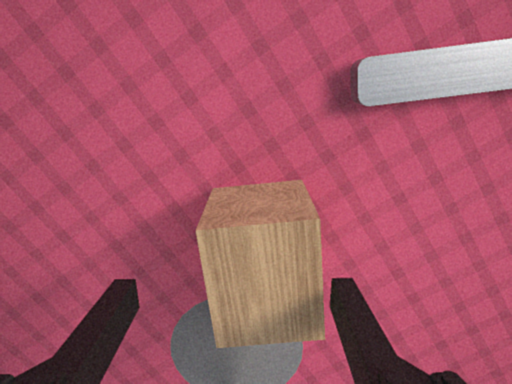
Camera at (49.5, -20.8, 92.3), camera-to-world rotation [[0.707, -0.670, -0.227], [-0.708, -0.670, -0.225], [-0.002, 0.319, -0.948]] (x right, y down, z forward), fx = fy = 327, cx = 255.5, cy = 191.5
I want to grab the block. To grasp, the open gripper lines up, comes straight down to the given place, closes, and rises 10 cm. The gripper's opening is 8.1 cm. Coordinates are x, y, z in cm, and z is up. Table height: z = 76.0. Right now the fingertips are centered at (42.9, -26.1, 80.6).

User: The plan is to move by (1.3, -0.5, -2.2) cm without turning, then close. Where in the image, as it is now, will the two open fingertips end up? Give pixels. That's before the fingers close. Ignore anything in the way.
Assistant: (177, 255) and (346, 254)

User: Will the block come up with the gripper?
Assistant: Yes

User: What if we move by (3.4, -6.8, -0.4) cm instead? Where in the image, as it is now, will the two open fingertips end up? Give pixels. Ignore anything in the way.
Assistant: (303, 333) and (481, 332)

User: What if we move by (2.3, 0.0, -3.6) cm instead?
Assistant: (190, 222) and (349, 221)
